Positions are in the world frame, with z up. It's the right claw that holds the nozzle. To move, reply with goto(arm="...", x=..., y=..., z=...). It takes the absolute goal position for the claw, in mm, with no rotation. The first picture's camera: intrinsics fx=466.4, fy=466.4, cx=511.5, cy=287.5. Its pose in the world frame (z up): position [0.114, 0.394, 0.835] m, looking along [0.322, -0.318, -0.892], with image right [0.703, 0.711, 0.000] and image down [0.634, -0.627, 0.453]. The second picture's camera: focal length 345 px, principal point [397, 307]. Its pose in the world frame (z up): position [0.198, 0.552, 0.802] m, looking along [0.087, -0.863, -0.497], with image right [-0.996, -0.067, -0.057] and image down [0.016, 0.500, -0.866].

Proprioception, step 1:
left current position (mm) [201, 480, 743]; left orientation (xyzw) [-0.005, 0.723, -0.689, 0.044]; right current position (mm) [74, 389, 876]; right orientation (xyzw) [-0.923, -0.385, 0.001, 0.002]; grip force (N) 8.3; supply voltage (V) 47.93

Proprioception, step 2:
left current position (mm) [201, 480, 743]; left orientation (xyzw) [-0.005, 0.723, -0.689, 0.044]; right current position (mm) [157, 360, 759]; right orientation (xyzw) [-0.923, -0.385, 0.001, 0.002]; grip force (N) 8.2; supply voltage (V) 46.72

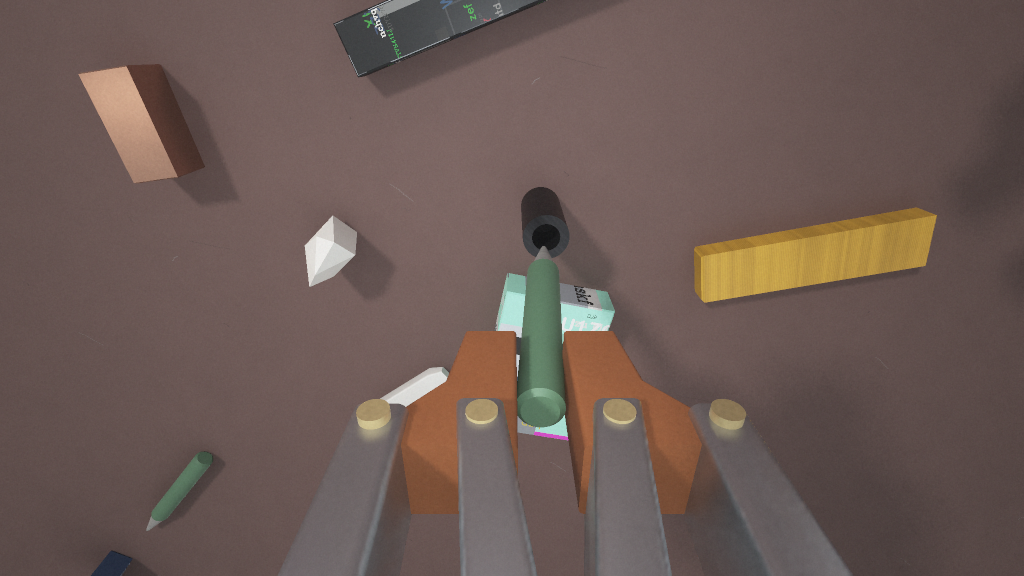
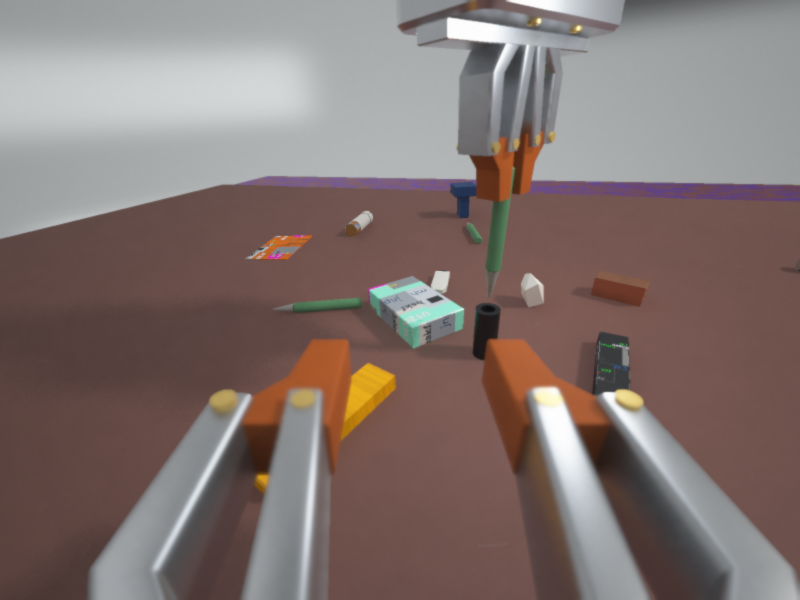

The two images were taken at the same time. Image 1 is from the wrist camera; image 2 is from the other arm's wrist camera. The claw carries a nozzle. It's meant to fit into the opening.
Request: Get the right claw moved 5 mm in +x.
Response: goto(arm="right", x=162, y=360, z=759)

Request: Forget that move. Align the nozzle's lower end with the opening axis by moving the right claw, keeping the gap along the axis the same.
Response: goto(arm="right", x=157, y=361, z=759)
